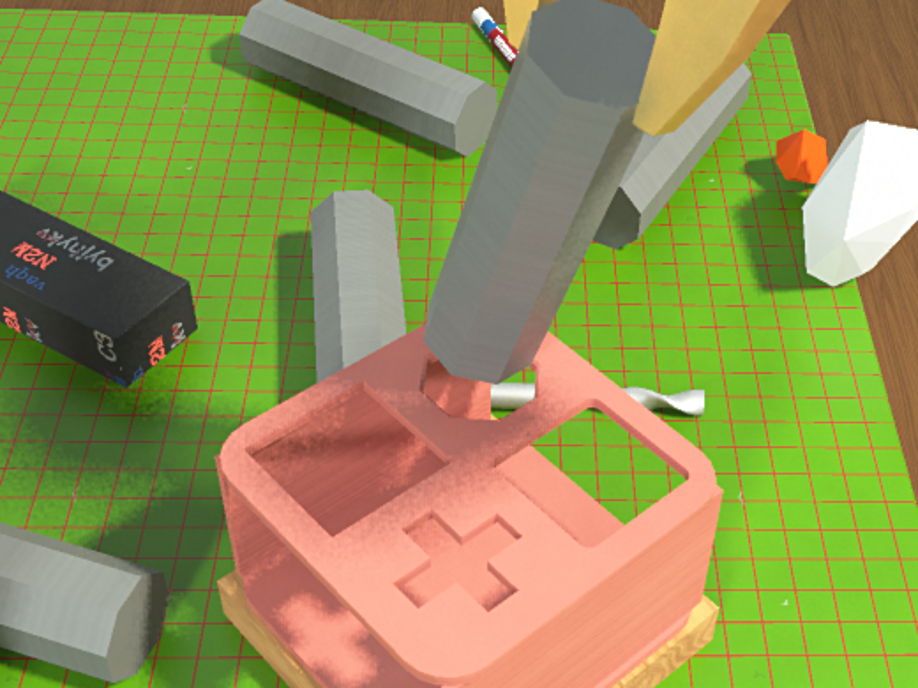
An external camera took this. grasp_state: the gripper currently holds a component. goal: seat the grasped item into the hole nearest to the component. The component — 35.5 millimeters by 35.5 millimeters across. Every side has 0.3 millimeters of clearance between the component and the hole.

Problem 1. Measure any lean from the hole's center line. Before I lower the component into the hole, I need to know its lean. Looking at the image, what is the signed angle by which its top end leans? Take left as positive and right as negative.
-12°

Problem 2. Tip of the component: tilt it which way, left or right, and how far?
12° to the right

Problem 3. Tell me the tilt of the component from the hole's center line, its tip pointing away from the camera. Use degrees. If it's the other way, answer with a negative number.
13

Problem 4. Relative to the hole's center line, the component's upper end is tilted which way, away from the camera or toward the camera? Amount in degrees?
Toward, 13 degrees

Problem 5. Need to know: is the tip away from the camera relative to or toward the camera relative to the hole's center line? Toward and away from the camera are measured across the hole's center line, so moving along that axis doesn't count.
Away

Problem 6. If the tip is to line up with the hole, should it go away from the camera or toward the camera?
Toward

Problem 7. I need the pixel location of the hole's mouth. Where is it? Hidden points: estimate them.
(480, 376)

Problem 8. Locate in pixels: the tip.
(480, 334)

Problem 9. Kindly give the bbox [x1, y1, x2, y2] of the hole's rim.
[423, 337, 536, 417]

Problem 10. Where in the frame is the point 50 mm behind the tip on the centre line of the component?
(518, 243)

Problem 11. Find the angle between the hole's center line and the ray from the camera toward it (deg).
45 degrees

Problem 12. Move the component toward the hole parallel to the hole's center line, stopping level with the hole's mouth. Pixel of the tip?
(480, 363)

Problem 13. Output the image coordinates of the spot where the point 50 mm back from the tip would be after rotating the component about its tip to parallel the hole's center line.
(481, 212)
